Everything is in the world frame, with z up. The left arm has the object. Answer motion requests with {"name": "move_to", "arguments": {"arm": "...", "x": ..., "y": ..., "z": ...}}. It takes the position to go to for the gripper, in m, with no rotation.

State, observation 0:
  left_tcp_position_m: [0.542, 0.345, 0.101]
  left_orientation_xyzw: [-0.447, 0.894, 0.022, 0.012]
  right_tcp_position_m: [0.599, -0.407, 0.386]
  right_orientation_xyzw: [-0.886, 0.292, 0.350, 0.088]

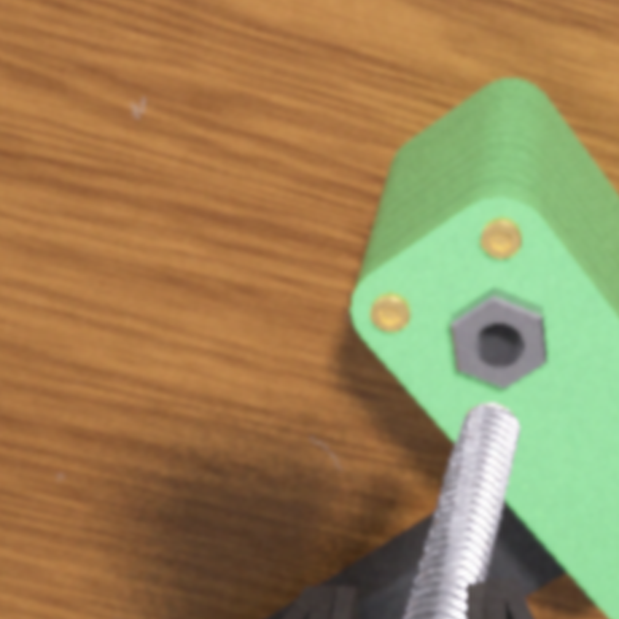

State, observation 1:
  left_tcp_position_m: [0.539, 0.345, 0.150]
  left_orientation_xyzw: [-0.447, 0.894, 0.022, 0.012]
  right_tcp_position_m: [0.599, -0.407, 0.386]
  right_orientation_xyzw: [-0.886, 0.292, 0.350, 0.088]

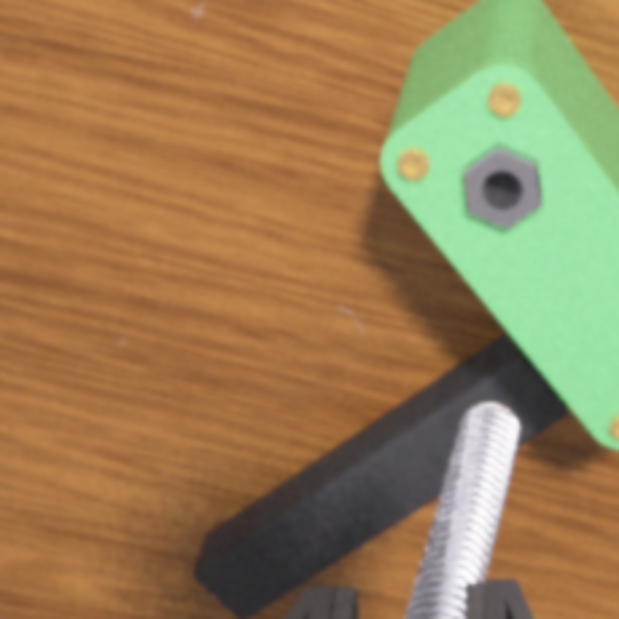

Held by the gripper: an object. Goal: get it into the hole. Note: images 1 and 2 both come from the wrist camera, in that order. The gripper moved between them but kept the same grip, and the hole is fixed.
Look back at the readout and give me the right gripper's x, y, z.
[0.599, -0.407, 0.386]
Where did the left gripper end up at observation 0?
[0.542, 0.345, 0.101]
